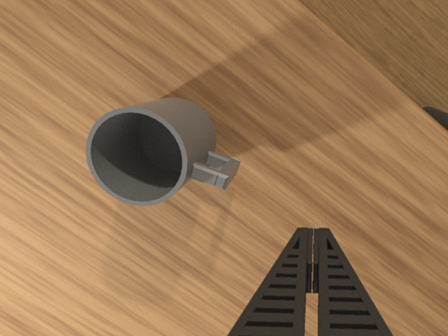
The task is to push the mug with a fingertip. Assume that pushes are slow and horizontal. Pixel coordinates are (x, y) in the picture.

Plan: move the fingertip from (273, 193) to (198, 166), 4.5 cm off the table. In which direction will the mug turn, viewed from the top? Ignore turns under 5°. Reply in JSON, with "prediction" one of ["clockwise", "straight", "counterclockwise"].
{"prediction": "straight"}

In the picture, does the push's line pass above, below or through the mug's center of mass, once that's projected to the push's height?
Through it

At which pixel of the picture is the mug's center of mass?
(169, 147)

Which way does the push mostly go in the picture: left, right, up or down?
left
